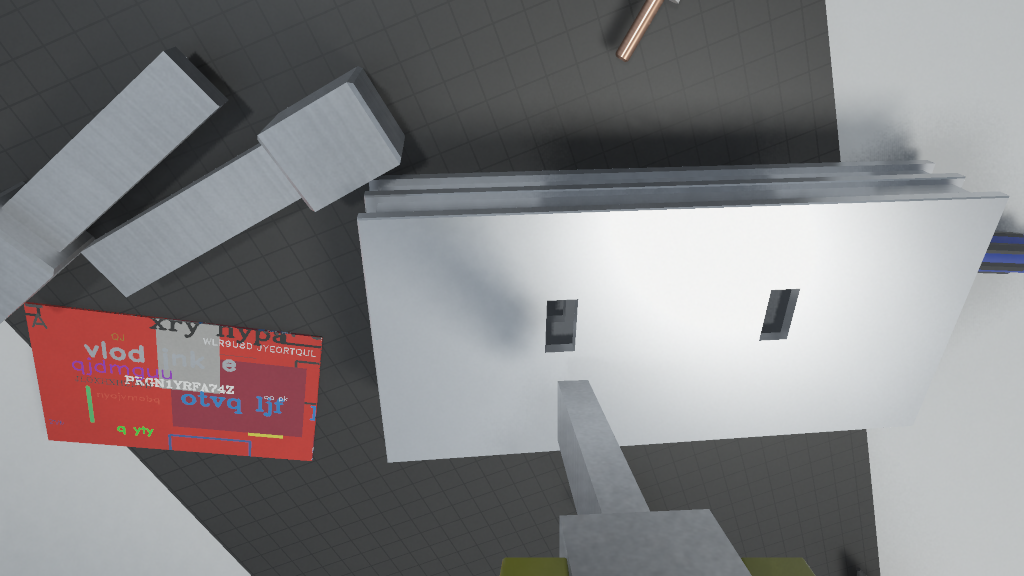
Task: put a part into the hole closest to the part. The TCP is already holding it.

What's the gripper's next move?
Tilt the part's tail end 17° away from the camera, pivoting on its leading end. Shift the part 3.5 mm right and 9.8 mm towards the camera. Then push it straight in.

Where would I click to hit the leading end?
[572, 410]

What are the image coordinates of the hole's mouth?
[561, 326]

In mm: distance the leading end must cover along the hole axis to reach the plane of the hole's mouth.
22.6 mm

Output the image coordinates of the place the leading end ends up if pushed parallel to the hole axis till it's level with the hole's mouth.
[557, 357]

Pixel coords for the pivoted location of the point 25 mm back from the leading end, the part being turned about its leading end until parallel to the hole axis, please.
[594, 487]
